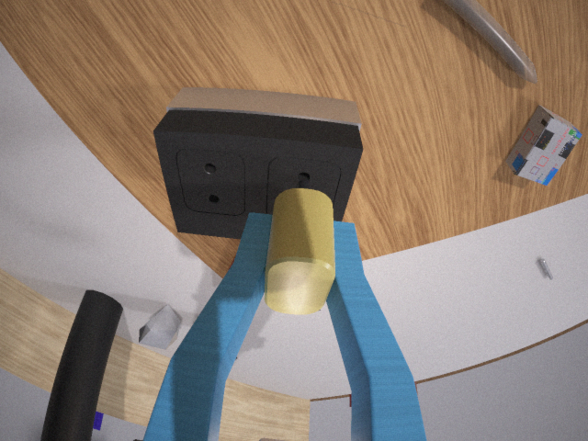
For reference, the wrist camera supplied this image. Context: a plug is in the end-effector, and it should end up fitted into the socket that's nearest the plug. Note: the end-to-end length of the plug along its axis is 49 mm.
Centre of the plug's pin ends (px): (301, 197)
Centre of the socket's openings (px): (301, 193)
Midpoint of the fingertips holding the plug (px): (299, 232)
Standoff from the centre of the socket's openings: 1 mm
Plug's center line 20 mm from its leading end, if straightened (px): (300, 230)
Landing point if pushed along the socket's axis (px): (301, 196)
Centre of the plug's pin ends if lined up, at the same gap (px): (301, 195)
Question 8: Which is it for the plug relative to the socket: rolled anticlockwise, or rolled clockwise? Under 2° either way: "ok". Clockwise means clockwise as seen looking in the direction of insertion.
ok
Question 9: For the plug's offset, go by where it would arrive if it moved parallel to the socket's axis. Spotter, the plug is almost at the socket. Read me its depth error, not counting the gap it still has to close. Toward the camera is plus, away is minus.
-2 mm
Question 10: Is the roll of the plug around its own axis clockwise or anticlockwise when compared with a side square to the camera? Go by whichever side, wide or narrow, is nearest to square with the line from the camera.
Clockwise
